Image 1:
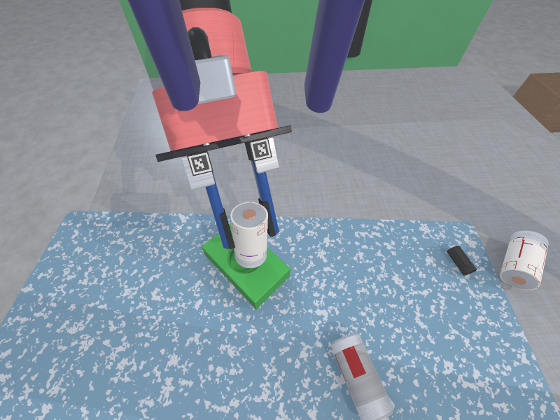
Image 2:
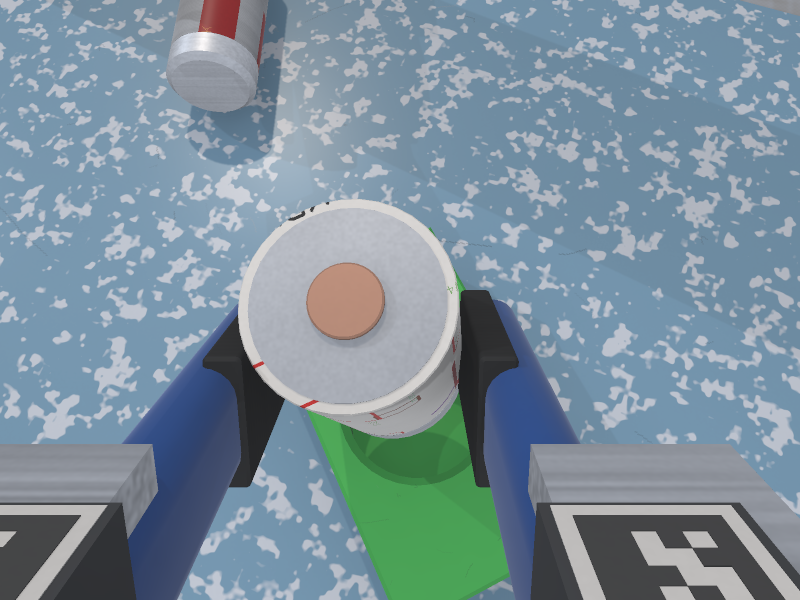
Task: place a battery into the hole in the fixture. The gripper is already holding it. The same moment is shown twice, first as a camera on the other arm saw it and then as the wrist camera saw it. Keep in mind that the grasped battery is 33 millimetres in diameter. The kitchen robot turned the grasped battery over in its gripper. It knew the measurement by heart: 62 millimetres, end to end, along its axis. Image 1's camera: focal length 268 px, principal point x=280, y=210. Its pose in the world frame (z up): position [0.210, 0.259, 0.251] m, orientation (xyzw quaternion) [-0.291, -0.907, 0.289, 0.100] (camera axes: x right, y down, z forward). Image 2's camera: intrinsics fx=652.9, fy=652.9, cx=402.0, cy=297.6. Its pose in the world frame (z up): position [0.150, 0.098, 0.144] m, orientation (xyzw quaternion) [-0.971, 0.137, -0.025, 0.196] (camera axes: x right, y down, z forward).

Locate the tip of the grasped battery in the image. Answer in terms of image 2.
x=393, y=367

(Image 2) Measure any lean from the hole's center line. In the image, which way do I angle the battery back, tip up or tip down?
Tip down

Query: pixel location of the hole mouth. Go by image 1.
x=245, y=256

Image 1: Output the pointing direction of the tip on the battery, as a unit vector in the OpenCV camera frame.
[-0.06, 0.70, 0.71]

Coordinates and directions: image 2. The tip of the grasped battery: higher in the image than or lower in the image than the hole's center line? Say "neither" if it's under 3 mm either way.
Higher

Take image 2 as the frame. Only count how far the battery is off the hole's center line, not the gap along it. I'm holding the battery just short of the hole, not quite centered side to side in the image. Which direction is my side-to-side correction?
Rightward.

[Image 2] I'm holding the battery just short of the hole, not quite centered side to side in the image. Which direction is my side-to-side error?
Leftward.

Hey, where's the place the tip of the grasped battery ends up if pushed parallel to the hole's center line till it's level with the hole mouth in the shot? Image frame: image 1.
x=251, y=260

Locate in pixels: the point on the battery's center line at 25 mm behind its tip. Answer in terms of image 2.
x=378, y=347

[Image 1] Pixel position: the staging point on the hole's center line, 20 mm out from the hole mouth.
x=243, y=248

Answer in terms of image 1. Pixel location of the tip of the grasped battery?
x=250, y=254

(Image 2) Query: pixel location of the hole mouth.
x=416, y=405

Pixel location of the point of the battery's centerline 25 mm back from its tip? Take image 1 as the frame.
x=250, y=239

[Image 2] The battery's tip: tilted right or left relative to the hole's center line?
Right

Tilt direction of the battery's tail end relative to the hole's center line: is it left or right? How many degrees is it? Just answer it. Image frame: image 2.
5° left

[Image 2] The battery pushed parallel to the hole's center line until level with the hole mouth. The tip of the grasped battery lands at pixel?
x=393, y=381

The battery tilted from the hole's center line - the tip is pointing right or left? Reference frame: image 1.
Left

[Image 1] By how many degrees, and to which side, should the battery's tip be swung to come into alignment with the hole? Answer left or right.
5 degrees, right

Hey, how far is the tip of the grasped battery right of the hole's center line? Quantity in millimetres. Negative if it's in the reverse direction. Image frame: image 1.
6.3
